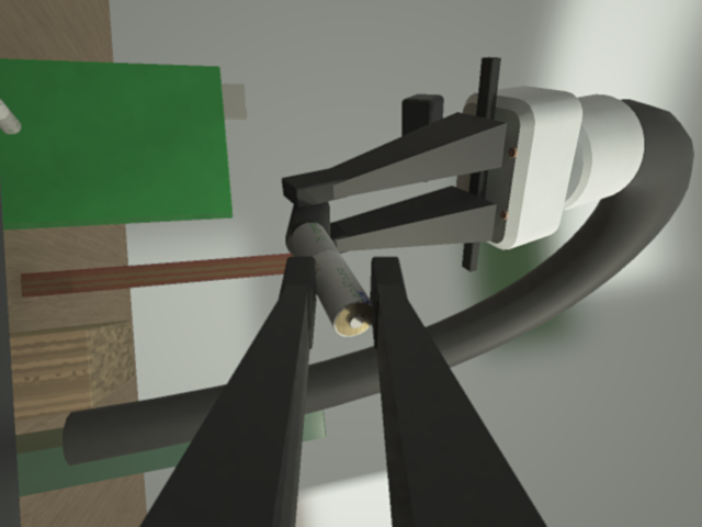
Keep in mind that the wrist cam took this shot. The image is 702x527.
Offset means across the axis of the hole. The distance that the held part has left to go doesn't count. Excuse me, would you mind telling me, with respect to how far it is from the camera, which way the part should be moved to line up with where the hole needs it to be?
Farther from the camera
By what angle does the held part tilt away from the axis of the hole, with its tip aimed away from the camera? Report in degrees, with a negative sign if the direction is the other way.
-5
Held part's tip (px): (308, 238)
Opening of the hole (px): (307, 241)
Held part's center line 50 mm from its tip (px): (355, 319)
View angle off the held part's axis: 35°
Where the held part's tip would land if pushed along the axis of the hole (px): (308, 233)
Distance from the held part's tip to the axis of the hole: 3 mm
